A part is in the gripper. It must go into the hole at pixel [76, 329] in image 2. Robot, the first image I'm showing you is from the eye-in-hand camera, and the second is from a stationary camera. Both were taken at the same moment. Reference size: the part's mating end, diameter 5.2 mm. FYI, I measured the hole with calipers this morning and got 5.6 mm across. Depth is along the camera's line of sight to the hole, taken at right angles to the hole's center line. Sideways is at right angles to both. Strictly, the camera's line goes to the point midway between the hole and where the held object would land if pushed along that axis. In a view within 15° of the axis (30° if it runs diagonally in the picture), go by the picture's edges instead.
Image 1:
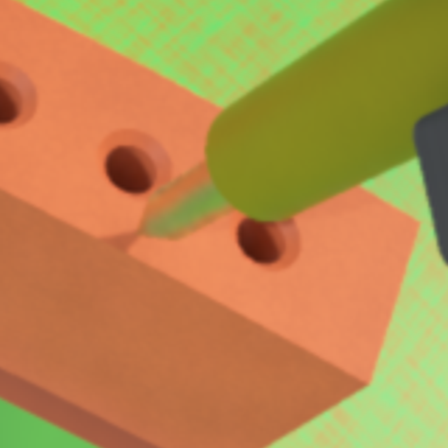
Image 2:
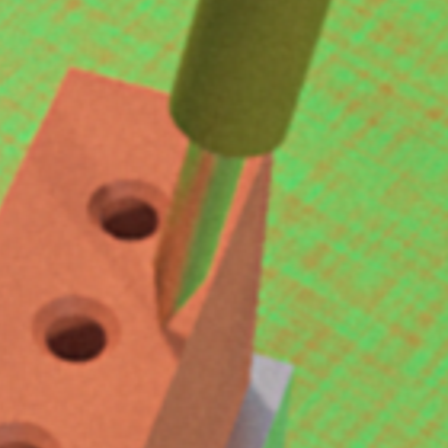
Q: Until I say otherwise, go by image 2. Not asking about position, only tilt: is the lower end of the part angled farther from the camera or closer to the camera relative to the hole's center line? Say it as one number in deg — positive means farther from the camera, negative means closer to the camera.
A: -4

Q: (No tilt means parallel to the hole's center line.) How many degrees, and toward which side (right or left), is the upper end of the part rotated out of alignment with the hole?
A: 9° to the right

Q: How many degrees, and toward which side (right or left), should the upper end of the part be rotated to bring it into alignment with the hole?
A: 9° to the left
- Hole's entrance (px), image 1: (134, 164)
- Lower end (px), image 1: (139, 232)
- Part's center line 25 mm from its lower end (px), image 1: (256, 163)
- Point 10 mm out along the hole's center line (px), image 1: (170, 118)
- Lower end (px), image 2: (162, 325)
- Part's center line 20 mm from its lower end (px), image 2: (211, 166)
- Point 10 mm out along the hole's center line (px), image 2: (79, 255)
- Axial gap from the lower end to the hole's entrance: 0.2 mm
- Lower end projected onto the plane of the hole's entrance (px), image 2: (162, 326)
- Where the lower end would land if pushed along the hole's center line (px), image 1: (138, 233)
